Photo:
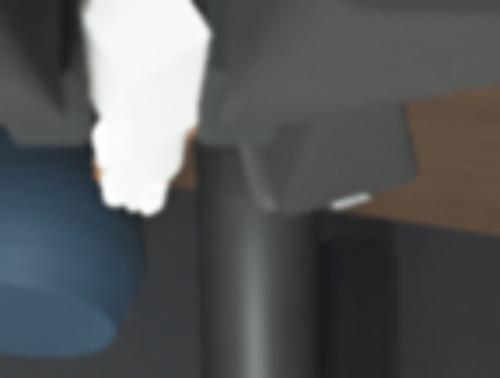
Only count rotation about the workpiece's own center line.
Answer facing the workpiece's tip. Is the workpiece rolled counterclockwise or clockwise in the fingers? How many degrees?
31° clockwise
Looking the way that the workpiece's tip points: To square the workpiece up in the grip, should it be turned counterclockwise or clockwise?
Clockwise
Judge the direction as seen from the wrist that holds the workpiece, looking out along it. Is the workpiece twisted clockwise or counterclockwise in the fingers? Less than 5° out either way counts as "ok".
Counterclockwise
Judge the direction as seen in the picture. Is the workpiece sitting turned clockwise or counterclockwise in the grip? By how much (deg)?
31° counterclockwise
